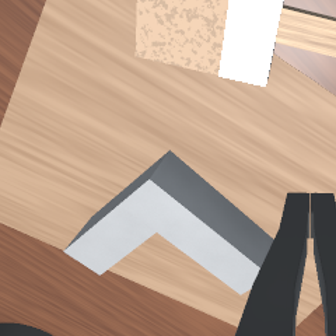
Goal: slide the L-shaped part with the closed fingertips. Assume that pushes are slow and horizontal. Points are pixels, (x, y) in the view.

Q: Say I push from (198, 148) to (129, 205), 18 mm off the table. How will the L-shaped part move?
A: It slides, and turns counterclockwise by about 40° (seen from above).
